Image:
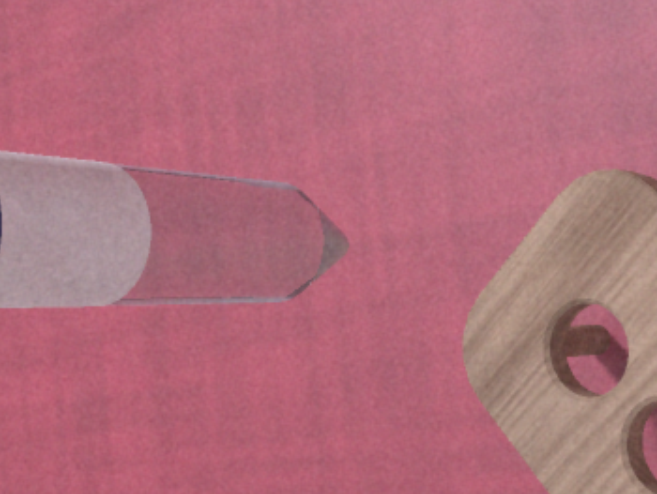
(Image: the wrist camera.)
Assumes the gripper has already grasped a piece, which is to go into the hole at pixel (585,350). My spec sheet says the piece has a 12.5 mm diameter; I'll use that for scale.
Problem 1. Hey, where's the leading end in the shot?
[337, 244]

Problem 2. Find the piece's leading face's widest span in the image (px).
28 px

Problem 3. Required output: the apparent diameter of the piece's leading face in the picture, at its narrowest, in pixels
23 px

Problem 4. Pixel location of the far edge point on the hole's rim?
[546, 350]

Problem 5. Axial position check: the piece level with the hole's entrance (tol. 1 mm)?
no

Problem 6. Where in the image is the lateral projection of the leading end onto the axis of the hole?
[336, 369]

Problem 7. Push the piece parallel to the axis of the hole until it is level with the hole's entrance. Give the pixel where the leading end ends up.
[586, 251]

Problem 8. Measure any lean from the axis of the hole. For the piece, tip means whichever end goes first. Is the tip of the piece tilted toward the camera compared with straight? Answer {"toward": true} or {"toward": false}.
{"toward": false}

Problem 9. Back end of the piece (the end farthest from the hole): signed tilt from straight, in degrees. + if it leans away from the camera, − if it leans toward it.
-9°

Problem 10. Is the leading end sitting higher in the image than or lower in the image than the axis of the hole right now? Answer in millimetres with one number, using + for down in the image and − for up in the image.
-13.7

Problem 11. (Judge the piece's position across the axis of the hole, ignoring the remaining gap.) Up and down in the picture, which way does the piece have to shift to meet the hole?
Down

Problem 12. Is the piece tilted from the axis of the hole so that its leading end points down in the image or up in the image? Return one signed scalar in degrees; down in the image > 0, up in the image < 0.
0

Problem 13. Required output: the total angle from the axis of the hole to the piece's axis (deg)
9°
